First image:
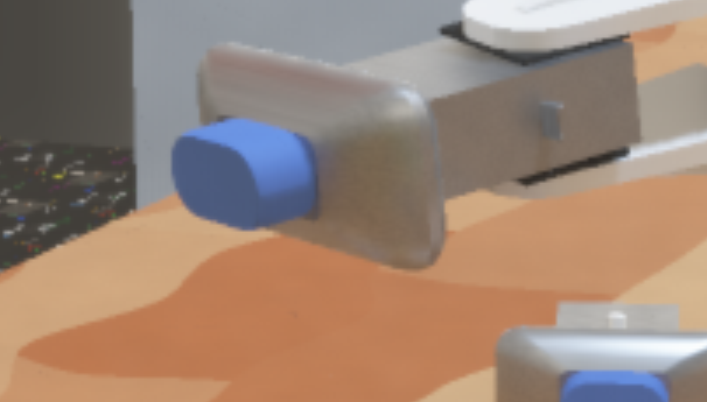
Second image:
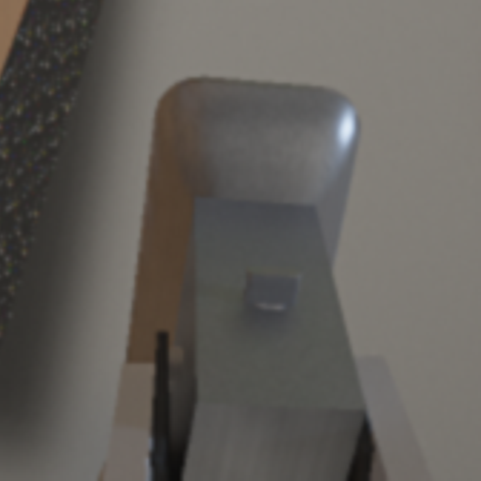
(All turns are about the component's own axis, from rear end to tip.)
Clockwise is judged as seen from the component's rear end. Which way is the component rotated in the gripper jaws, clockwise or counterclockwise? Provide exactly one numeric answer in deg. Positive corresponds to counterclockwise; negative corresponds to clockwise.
-7

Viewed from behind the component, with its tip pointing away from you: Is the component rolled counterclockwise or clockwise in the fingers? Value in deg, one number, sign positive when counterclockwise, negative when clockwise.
-7
